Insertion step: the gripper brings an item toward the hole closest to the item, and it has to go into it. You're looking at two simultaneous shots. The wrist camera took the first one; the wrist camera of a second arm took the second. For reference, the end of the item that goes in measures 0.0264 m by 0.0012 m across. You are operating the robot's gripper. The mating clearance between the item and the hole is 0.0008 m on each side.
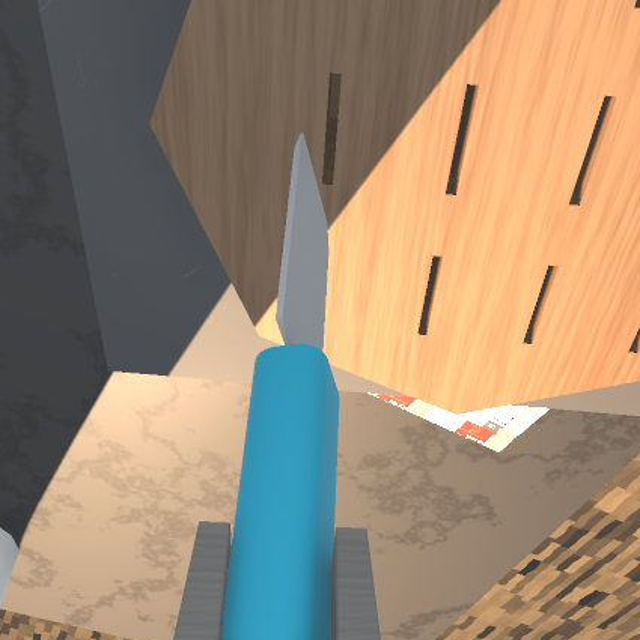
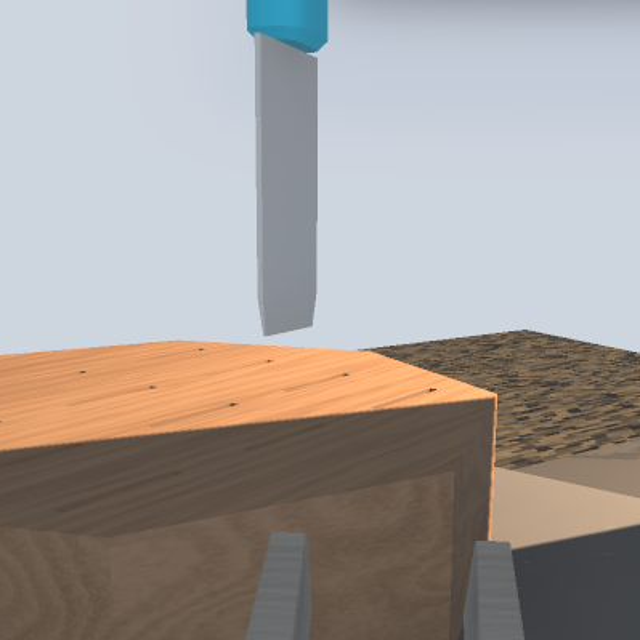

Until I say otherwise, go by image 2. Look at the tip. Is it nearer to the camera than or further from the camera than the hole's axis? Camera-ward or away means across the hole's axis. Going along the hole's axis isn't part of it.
nearer
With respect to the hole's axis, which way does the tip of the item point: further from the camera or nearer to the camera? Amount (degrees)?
nearer, 3°
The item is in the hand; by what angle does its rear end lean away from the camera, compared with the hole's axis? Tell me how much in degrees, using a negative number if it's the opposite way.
3
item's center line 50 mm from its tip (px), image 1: (301, 342)
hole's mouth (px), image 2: (288, 436)
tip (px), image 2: (289, 331)
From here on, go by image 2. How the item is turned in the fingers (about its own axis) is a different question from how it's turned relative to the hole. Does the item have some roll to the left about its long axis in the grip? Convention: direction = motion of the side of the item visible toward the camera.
no
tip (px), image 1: (314, 180)
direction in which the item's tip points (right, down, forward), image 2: [-0.03, 0.97, 0.25]
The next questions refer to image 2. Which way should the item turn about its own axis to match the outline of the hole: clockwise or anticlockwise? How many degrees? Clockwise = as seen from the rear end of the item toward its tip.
clockwise, 16°
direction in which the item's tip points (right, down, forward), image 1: [0.05, -0.80, 0.60]
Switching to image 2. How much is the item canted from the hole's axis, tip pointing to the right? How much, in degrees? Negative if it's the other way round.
-1
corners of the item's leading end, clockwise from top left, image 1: (300, 134), (303, 134), (326, 221), (324, 221)
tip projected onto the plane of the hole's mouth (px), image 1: (321, 124)
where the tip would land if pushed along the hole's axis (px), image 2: (291, 439)
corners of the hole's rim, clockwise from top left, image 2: (240, 449), (323, 422), (332, 424), (249, 451)
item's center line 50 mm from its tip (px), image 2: (288, 86)
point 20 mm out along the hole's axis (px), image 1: (326, 176)
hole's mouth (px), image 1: (331, 132)
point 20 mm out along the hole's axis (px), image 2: (286, 350)
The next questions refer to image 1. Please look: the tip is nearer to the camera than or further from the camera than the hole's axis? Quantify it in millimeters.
nearer, 1.6 mm
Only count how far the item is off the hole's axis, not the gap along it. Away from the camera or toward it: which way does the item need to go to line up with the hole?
away
